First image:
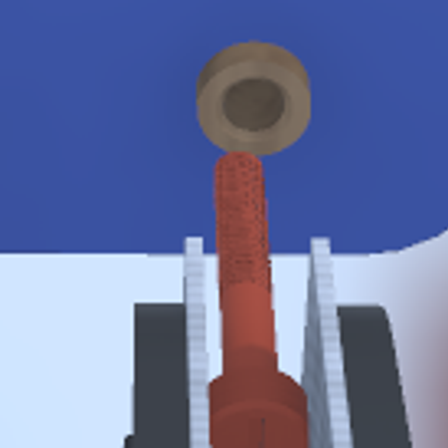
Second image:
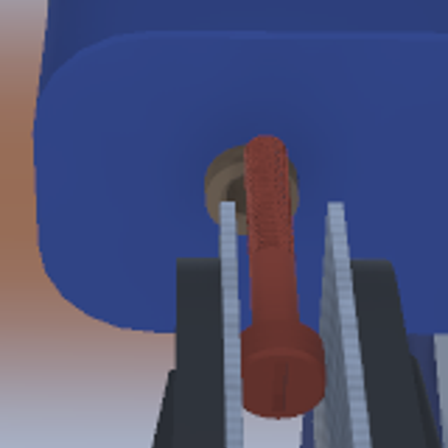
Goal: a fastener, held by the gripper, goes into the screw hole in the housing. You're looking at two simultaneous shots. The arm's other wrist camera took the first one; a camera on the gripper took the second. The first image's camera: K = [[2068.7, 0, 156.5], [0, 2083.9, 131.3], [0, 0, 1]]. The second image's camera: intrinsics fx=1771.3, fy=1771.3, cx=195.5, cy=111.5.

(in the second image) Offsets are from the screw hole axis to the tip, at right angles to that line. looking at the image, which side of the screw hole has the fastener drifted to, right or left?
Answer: right
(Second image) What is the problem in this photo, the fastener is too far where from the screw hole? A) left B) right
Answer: B
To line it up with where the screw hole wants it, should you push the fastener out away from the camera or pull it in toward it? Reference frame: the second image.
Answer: Push out
